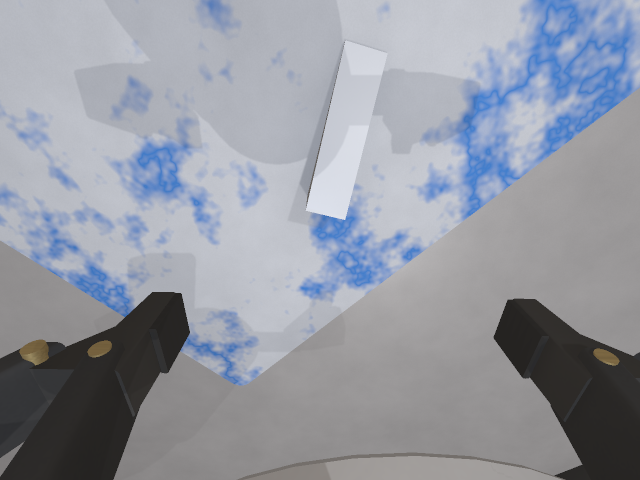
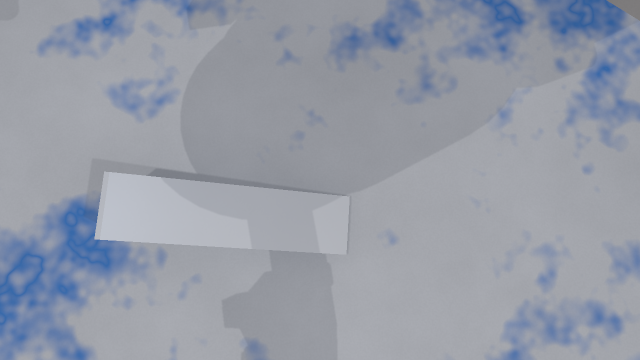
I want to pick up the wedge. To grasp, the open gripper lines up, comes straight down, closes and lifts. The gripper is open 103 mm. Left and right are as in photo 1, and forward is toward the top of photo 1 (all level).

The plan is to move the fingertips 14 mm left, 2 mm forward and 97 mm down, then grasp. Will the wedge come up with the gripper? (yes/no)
no

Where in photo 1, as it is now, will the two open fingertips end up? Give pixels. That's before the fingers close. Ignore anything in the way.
(226, 207) and (392, 211)

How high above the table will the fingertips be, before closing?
30 mm

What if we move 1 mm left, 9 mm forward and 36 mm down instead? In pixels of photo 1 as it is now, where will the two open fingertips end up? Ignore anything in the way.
(213, 240) and (455, 245)

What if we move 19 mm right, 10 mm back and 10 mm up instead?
(242, 359) and (568, 364)

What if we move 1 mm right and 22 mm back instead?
(201, 360) and (486, 365)

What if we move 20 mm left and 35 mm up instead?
(28, 418) and (495, 424)
